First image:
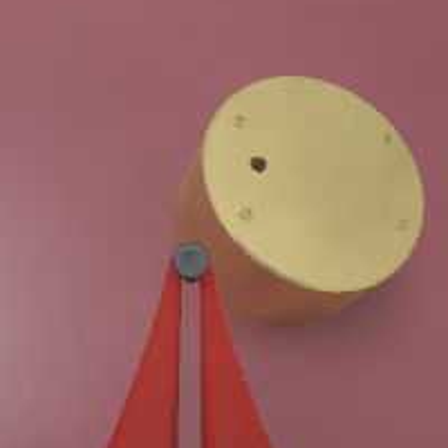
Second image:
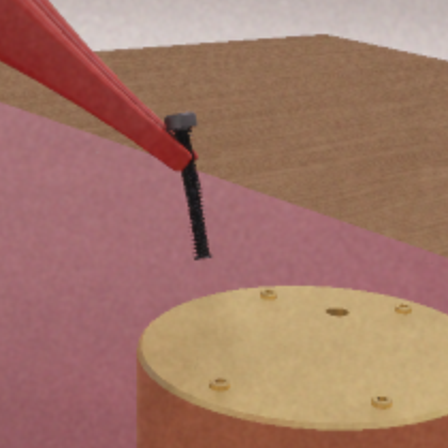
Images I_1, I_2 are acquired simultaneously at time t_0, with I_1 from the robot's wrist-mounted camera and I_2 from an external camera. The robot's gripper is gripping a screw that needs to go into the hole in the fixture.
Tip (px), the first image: (190, 274)
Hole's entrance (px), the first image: (258, 164)
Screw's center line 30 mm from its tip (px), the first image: (191, 263)
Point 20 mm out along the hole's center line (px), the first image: (281, 128)
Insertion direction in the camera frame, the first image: [-0.21, 0.42, 0.88]
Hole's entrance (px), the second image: (337, 312)
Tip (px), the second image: (203, 258)
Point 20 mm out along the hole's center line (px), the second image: (343, 227)
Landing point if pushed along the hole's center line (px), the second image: (203, 265)
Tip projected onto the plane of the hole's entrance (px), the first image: (189, 276)
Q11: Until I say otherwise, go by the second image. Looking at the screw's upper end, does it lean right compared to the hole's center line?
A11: No
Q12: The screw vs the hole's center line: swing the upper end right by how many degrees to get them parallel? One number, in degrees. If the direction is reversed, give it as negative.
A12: 12
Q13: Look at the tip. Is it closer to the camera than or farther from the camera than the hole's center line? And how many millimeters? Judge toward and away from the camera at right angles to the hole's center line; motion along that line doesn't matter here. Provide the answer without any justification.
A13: Farther, 28 mm
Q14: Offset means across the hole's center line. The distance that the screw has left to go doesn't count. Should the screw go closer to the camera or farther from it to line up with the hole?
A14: Closer
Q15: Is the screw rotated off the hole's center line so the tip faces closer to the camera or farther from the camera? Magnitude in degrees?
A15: Closer, 15°
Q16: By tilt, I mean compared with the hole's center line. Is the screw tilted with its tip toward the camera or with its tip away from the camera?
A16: It's tilted 15° with its tip toward the camera.
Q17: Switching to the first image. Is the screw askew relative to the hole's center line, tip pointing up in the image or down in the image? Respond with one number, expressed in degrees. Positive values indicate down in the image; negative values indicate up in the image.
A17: -14
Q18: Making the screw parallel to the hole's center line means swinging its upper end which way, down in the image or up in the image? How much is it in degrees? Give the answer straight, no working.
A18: Up, 14°
